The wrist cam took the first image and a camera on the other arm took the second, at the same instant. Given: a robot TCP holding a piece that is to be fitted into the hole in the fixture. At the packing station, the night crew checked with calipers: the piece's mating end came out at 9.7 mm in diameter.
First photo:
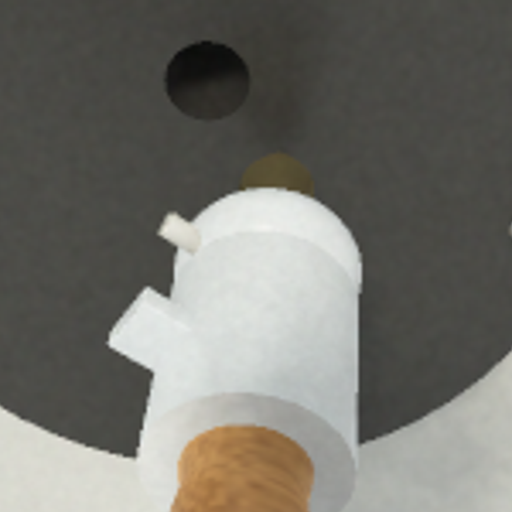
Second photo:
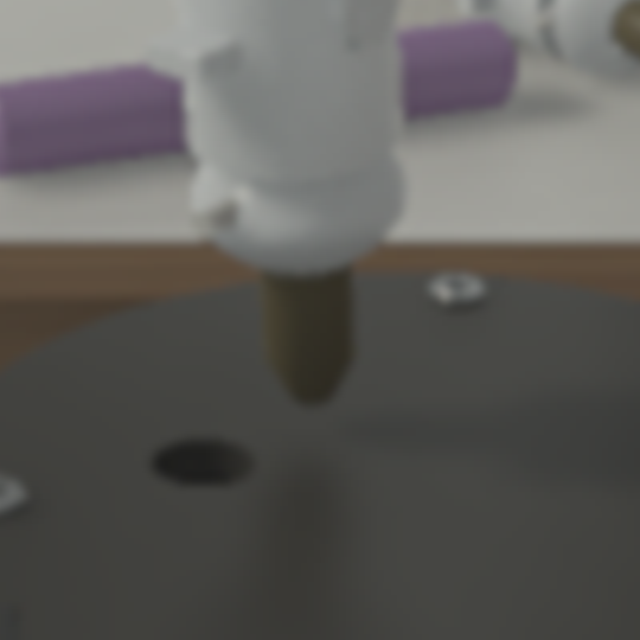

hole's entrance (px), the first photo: x=207, y=82
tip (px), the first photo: x=279, y=168
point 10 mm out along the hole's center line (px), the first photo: x=205, y=126
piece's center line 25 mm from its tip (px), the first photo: x=266, y=282
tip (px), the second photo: x=313, y=395
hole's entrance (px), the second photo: x=203, y=462
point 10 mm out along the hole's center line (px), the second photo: x=203, y=375
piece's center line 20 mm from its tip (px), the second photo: x=302, y=226
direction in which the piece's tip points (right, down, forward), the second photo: [0.14, 0.85, 0.51]
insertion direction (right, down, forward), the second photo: [0.06, 0.89, 0.46]
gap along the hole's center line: 4.1 mm
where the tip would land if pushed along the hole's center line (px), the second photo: x=312, y=430
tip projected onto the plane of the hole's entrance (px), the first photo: x=278, y=150
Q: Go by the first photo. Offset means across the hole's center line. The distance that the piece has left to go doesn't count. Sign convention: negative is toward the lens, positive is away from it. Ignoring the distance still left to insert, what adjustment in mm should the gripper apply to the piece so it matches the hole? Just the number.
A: -10.1
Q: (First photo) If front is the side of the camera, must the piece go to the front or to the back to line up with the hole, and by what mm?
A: To the front, 10.1 mm.
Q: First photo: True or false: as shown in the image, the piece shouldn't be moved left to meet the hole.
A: False
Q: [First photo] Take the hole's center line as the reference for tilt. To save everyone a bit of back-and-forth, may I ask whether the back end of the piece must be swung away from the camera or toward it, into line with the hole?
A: Away
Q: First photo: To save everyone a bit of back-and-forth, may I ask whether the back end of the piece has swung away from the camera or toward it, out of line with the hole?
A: Toward
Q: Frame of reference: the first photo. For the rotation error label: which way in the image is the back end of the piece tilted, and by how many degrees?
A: Left, 5°
